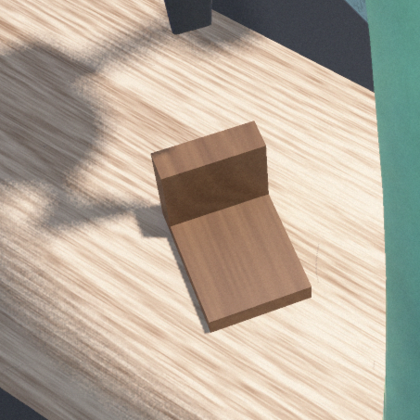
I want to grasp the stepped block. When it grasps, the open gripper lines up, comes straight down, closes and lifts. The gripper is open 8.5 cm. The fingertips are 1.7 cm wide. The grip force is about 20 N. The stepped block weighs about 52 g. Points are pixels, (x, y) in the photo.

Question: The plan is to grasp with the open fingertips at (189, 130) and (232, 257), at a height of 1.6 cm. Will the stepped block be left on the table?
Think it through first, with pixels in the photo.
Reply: Way in: clear.
The fingers overlap it by 3.8 cm from their tips.
Width at the pads: 1.7 cm
Once gripped, the pads press on it head-on.
Weight: about 52 g
Center of mass: (224, 215), 1.6 cm horizontally from the middle of where it's gripped
The pads can hold that.
Answer: No.
